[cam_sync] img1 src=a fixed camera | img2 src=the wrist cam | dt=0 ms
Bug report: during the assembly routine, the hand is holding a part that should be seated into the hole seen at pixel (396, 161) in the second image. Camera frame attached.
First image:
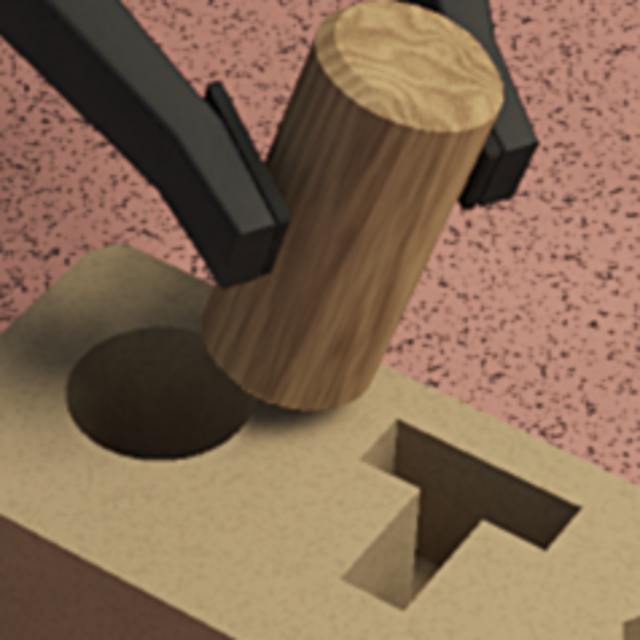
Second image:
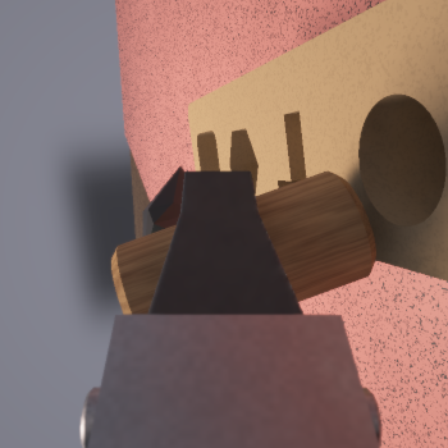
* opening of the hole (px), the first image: (160, 392)
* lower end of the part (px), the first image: (283, 355)
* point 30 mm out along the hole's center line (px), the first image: (158, 234)
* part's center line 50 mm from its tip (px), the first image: (404, 78)
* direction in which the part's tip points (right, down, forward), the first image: [-0.26, 0.68, 0.69]
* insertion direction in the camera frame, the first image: [0.04, 0.67, 0.74]
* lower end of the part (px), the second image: (352, 221)
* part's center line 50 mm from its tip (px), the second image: (146, 295)
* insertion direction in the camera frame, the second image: [0.95, -0.16, 0.27]
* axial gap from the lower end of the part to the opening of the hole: 3.8 mm
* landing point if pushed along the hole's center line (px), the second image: (367, 218)
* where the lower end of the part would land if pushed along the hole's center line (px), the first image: (283, 374)

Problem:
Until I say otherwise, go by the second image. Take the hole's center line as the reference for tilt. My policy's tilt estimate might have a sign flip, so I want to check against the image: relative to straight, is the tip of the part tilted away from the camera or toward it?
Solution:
The tip is tilted toward the camera.

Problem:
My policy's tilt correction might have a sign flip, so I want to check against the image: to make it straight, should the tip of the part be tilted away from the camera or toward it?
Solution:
The tip should be tilted away from the camera.

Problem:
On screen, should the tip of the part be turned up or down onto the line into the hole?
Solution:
down

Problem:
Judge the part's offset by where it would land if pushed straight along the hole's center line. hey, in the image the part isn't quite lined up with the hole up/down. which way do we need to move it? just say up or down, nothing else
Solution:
up

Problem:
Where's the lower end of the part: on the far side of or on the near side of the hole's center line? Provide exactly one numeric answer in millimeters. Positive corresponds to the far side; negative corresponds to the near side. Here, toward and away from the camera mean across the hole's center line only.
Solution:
13.9

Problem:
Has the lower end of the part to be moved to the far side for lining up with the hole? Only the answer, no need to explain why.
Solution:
no

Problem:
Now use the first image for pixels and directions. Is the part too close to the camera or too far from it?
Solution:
Too far

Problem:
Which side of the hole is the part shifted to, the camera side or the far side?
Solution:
The far side, 3.9 mm.
